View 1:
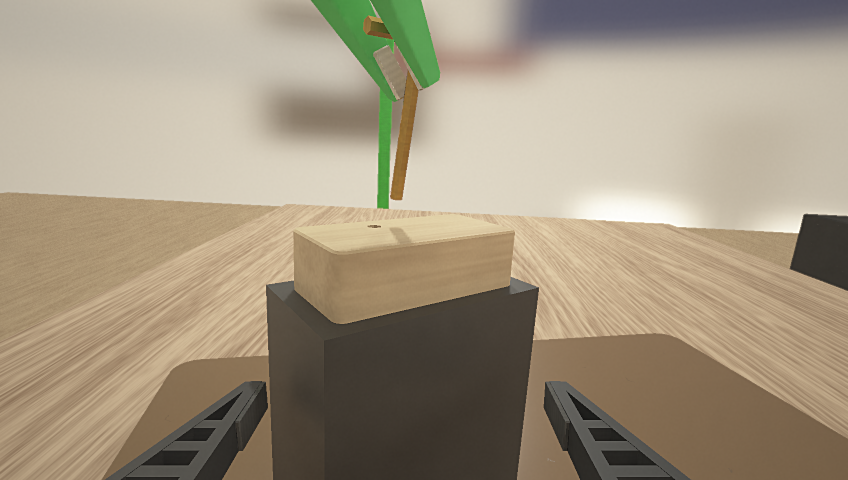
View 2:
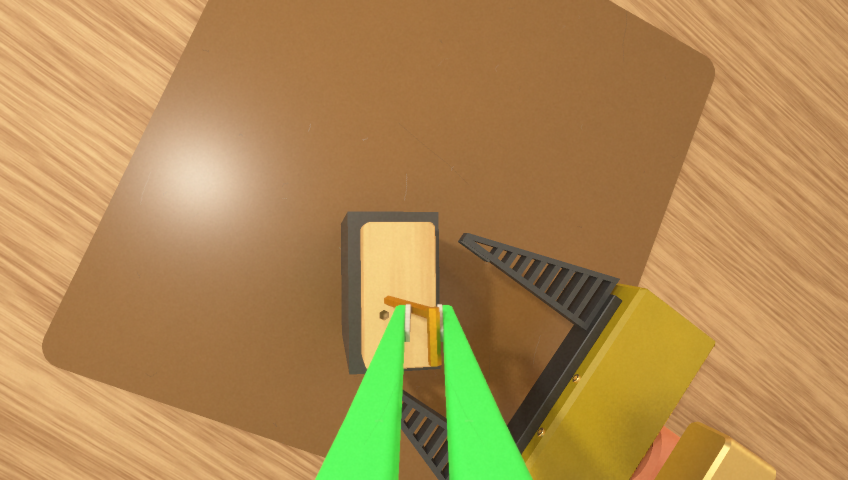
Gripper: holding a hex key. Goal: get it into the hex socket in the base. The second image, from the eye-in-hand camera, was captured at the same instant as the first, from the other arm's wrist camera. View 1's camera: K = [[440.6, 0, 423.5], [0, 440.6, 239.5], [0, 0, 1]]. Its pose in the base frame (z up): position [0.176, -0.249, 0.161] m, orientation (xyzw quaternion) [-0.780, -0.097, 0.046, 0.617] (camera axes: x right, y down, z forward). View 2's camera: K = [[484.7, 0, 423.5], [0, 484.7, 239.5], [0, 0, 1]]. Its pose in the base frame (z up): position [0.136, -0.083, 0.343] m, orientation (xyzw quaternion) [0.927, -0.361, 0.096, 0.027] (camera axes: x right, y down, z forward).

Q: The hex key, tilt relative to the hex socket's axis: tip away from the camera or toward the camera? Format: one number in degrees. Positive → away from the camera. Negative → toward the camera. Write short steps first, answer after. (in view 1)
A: If it were straight, the hex key would be seen about 82° from end-on
It's seen about 72° from end-on
Its rear end leans 82 - 72 = 10° toward the camera, so its tip points away from the camera
Answer: +10
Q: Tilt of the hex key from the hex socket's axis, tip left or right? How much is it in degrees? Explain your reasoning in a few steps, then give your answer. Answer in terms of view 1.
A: Tip at (396, 198)
30 mm back along its center line: (410, 101)
If it were straight, that would be at (399, 99)
The difference has a component of 10.2 px right
At about 3.39 px/mm, that's 10.2 / 3.39 = 3.0 mm
Its rear end leans asin(3.0 / 30) = 6° that way, so its tip points left
Answer: Left, 6 degrees
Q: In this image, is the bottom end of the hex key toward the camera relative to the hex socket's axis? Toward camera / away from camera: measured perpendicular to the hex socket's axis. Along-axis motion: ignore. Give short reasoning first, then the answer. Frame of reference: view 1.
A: Tip at (396, 198), hex socket at (374, 226)
Gap along the axis ≈ 8.5 mm
Pushed straight in, it lands at (395, 225)
Its miss has a component of 2.0 px away from the camera
Scale that way ≈ 0.65 px/mm
Offset = 2.0 / 0.65 = 3.1 mm
Answer: No
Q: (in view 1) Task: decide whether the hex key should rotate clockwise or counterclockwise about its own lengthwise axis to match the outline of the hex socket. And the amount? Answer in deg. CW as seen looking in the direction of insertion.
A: Clockwise, 1 degree
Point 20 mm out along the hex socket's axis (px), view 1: (375, 161)
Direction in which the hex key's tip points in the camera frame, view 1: [-0.16, 0.91, 0.38]
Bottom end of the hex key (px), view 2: (388, 300)
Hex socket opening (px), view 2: (384, 315)
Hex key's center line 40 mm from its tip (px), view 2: (424, 311)
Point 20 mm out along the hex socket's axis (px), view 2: (390, 321)
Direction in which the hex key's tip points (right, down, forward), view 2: [-0.38, 0.02, 0.92]
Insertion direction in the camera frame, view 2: [-0.20, 0.02, 0.98]
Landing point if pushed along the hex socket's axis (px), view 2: (385, 298)
